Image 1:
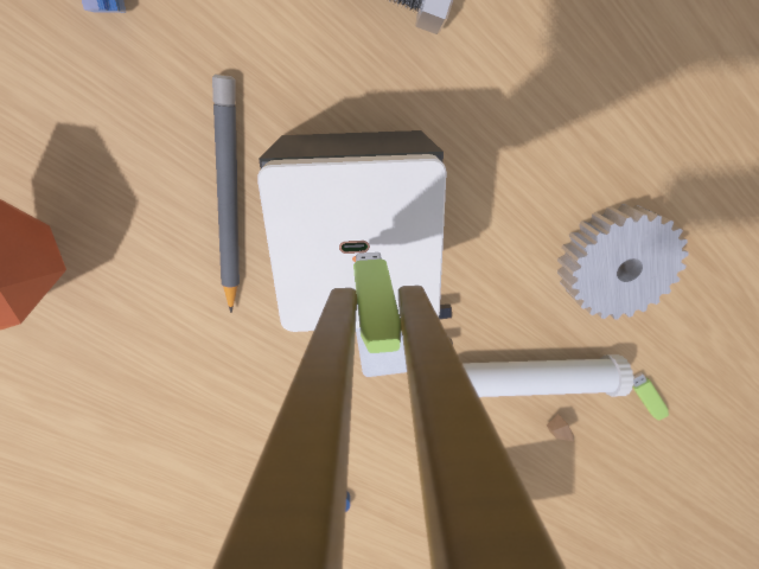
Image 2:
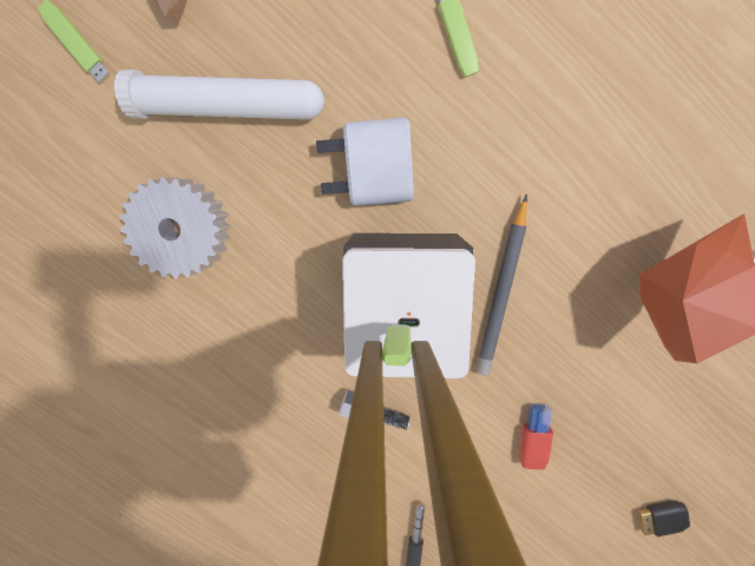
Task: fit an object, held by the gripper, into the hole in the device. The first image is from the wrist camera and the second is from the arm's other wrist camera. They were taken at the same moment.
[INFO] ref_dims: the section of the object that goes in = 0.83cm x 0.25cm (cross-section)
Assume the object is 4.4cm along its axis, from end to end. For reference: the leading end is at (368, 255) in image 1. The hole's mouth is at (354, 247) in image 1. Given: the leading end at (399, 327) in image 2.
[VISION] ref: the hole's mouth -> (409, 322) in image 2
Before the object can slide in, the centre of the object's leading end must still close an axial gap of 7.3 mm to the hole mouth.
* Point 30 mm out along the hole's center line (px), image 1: (355, 289)
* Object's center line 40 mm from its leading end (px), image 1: (382, 335)
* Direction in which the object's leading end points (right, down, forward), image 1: [-0.11, -0.54, 0.83]
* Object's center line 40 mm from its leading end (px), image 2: (396, 356)
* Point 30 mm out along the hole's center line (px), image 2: (411, 348)
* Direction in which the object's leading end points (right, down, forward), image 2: [0.08, -0.15, 0.99]
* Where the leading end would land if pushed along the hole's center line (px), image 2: (399, 322)
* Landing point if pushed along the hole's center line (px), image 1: (367, 246)
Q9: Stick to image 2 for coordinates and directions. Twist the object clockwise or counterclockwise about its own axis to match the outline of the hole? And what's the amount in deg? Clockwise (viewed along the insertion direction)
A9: 0°
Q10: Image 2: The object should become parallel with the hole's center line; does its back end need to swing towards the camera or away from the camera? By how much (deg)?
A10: Away, 6°
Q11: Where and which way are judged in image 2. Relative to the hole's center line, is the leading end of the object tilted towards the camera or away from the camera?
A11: Away
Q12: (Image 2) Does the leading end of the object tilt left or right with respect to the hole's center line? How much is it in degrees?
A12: Right, 2°
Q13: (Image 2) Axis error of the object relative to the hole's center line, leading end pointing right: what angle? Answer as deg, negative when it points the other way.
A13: 2
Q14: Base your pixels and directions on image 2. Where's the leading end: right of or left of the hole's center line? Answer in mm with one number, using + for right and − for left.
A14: -4
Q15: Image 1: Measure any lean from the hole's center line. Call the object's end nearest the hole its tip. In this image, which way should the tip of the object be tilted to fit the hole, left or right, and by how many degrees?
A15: Right, 3 degrees
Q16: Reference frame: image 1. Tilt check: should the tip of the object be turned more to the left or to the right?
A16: right
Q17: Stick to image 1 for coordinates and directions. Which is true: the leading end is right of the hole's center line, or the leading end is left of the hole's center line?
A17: Right
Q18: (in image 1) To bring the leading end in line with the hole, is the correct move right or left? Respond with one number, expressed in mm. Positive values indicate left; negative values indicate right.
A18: 4
